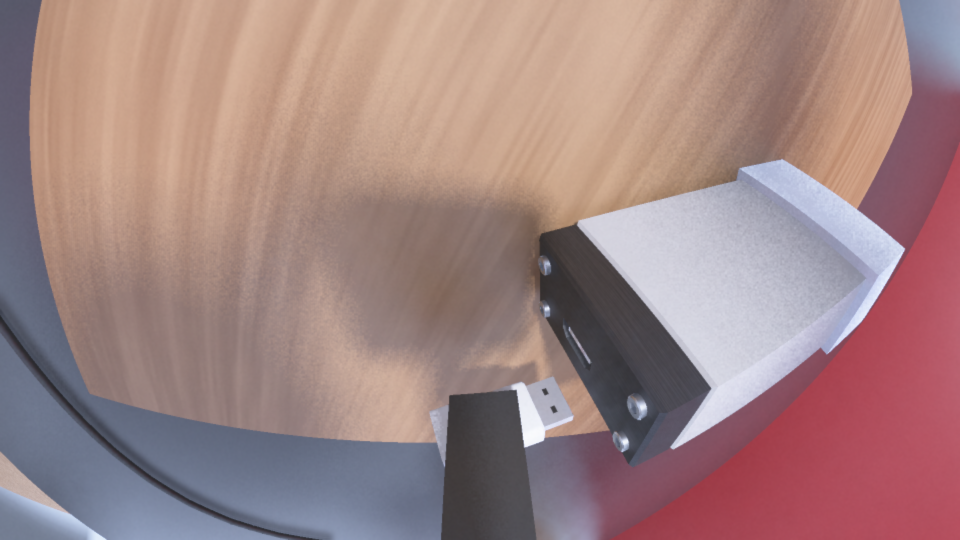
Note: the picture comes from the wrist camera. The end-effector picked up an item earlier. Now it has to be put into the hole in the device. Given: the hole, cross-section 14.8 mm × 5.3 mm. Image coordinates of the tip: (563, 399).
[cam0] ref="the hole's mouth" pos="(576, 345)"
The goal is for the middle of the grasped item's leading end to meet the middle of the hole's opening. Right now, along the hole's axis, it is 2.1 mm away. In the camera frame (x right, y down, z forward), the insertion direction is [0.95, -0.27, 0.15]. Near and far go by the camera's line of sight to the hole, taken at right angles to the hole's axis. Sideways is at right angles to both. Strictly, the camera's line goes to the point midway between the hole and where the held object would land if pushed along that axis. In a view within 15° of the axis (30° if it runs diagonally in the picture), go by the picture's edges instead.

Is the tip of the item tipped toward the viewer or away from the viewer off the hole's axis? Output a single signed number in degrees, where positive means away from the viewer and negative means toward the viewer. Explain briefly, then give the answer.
If it were straight, the item would be seen about 76° from end-on
It's seen about 76° from end-on
Its tail end leans 76 - 76 = 0°
=> 0
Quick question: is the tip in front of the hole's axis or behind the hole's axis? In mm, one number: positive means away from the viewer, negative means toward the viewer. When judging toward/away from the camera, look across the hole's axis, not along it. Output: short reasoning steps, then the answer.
Tip at (563, 399), hole at (576, 345)
Gap along the axis ≈ 2.1 mm
Pushed straight in, it lands at (569, 396)
Its miss has a component of 23.0 px away from the viewer
Scale that way ≈ 1.13 px/mm
Offset = 23.0 / 1.13 = 20.4 mm
=> 20.4
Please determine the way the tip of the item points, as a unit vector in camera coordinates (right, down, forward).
[0.95, -0.27, 0.14]
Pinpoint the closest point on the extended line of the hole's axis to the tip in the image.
(568, 348)
